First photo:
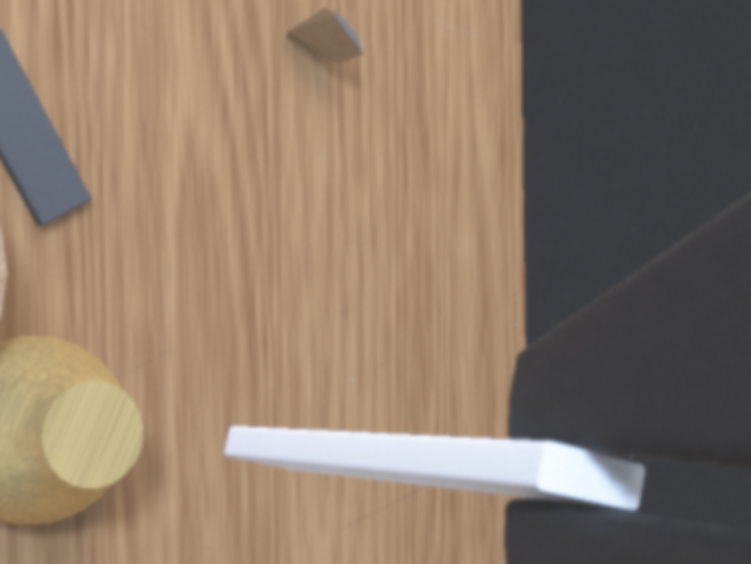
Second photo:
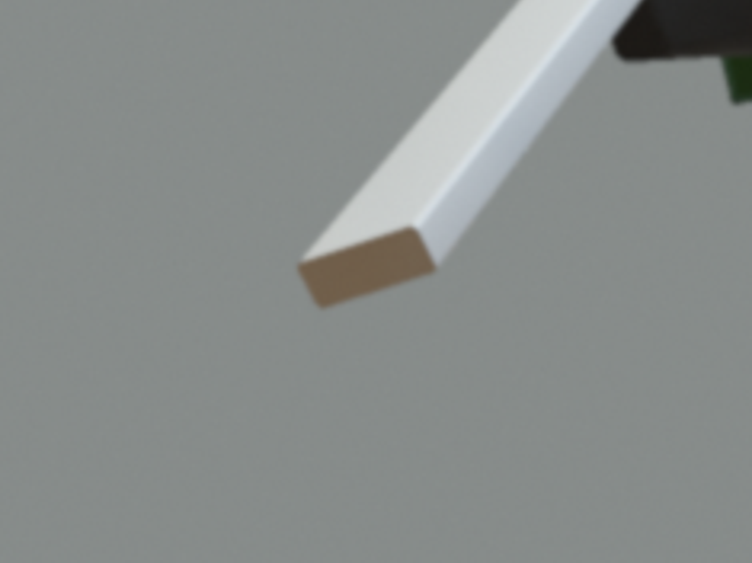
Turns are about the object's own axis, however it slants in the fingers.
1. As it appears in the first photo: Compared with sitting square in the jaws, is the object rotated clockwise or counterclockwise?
Clockwise
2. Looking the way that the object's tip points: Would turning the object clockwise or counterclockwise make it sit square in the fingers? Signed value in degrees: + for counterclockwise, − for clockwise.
12
